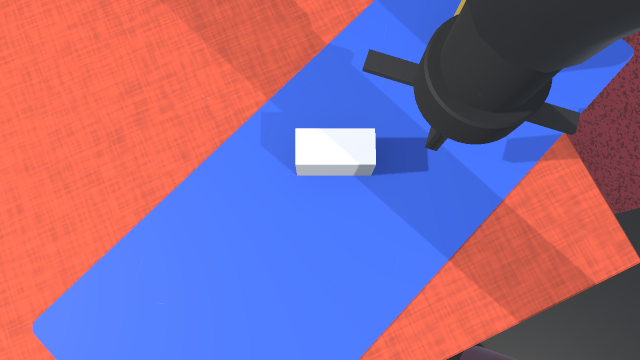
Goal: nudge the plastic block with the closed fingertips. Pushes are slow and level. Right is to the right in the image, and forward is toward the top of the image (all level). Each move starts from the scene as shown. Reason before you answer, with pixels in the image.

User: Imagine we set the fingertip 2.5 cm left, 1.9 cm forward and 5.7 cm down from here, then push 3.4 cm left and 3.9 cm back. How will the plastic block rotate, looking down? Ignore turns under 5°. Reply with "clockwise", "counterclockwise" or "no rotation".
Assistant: Center of mass: (334, 152)
Path: (391, 136) to (355, 176)
Looking along the push, its line passes 2.7 cm left of the center of mass.
Pushing on the left turns it clockwise.
Answer: clockwise

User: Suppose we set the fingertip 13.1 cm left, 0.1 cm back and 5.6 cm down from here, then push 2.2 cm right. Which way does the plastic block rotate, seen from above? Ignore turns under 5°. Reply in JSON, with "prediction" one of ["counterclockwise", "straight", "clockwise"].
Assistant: Center of mass: (334, 152)
Path: (277, 156) to (301, 156)
The line of the push goes through the center of mass.
That leaves almost no lever to turn it.
Answer: {"prediction": "straight"}

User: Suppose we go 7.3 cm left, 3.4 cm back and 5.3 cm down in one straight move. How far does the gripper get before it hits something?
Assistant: Path of the gripper's tip: (433, 137) to (340, 191)
Height above the table: 6.4 cm to 1.1 cm
After 5.4 cm, a finger hits the plastic block at (374, 166).
Answer: About 5.4 cm
